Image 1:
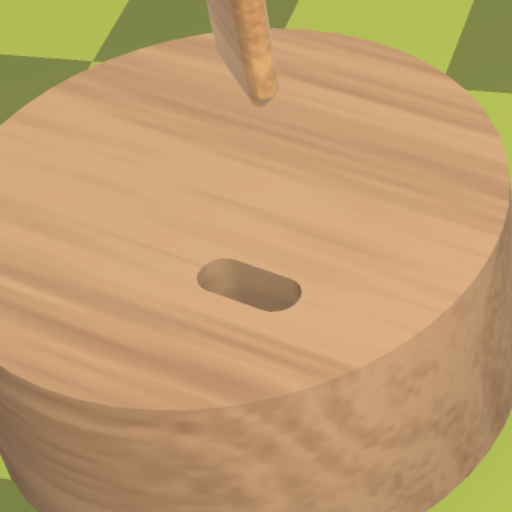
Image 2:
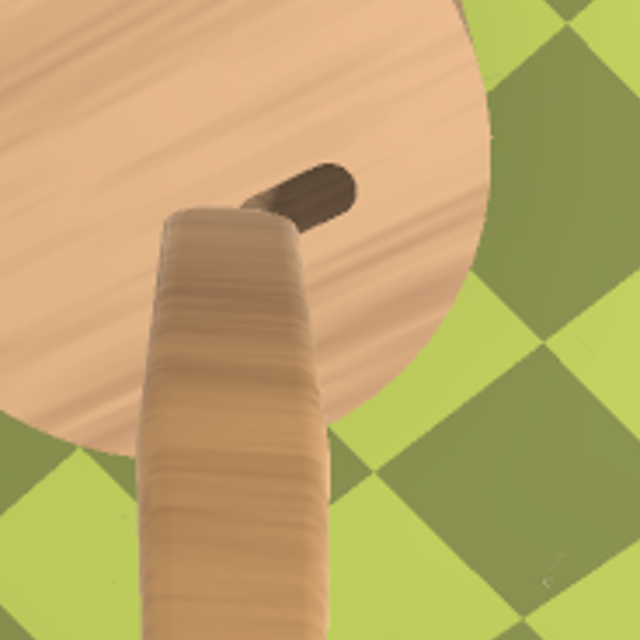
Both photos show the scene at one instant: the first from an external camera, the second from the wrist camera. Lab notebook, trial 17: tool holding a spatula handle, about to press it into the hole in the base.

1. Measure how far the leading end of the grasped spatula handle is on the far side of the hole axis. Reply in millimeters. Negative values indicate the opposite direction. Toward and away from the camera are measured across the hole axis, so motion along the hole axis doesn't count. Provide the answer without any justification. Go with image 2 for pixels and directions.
-6.2
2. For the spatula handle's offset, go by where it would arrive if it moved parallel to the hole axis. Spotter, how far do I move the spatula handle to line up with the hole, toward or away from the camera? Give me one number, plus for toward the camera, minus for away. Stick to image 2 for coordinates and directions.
-6.2 mm
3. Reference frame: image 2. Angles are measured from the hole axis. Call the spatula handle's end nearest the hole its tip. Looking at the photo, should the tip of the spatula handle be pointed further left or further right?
It should be pointed further right.
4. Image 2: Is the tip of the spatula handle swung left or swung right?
It's swung left.
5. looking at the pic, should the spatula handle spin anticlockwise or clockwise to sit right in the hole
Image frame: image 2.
anticlockwise
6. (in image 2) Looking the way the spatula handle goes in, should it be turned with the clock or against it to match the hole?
Against it
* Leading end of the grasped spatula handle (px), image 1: [251, 86]
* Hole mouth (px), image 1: [248, 284]
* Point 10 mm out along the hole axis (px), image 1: [238, 233]
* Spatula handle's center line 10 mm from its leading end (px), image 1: [241, 33]
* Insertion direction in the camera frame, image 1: [0.10, 0.69, 0.71]
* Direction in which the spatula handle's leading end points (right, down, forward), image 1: [0.07, 0.59, 0.81]
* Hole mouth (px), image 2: [295, 206]
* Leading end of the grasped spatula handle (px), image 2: [230, 219]
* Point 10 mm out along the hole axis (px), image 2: [288, 231]
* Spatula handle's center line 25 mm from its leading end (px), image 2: [231, 322]
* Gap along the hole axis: 29.5 mm
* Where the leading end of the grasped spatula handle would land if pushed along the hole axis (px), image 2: [260, 147]
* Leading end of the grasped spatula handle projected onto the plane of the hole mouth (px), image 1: [281, 245]
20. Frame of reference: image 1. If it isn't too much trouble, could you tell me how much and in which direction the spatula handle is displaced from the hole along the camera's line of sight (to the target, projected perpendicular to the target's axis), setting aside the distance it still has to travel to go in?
7.1 mm away from the camera
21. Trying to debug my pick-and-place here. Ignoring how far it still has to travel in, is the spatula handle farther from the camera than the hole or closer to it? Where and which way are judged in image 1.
Farther
